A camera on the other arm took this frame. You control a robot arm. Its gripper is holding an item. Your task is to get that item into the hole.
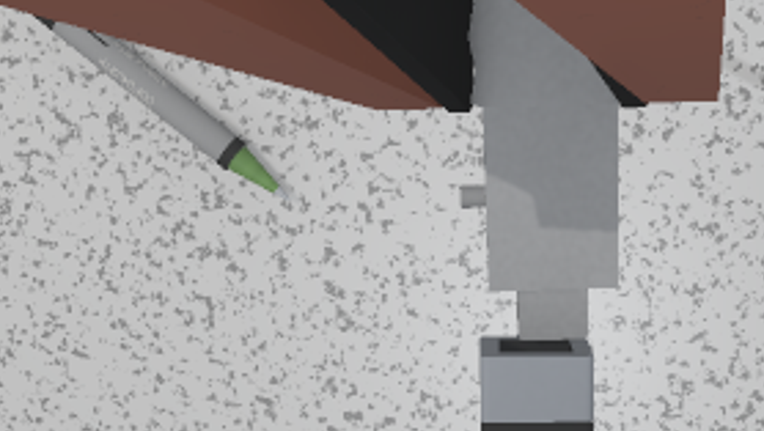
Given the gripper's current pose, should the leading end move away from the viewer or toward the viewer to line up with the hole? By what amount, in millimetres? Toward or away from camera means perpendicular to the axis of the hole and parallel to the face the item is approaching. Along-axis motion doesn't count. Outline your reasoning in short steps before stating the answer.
Leading end at (551, 330), hole at (534, 345)
Gap along the axis ≈ 0.7 mm
Pushed straight in, it lands at (551, 337)
Its miss has a component of 7.9 px away from the viewer
Scale that way ≈ 2.08 px/mm
Offset = 7.9 / 2.08 = 3.8 mm
=> toward, 3.8 mm
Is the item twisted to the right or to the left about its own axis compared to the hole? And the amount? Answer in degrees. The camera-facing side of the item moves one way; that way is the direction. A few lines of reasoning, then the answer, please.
Across its leading end, its midline runs from (518, 331) to (585, 329)
Matched to the hole, that would run from (518, 332) to (585, 329)
So it's rolled about 0°
=> 0 degrees
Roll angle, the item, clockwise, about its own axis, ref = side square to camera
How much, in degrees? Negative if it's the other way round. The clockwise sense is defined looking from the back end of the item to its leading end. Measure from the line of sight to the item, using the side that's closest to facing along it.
-3
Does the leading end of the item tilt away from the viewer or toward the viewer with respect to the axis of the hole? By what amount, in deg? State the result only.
away, 6 degrees
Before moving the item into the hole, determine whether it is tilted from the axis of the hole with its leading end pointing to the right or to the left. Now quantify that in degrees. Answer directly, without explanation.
right, 1 degree
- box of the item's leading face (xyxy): [517, 320, 587, 341]
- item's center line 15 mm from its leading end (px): (549, 169)
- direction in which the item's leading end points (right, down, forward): [0.03, 0.93, 0.37]
